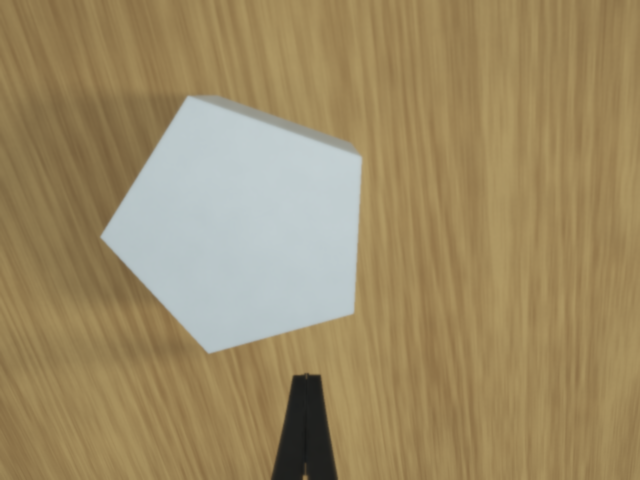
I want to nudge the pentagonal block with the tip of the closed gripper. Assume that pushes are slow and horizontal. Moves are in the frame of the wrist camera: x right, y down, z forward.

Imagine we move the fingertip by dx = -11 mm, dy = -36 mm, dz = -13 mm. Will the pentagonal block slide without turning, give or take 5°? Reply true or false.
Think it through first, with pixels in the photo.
The push goes from (307, 381) to (268, 274).
In the photo, it goes mostly up.
The center of mass is at (251, 221). Projected to the push's height, it's at (248, 227).
The push's line passes through the center of mass.
Pushing up, through the center of mass, slides it with almost no turn.
Answer: true
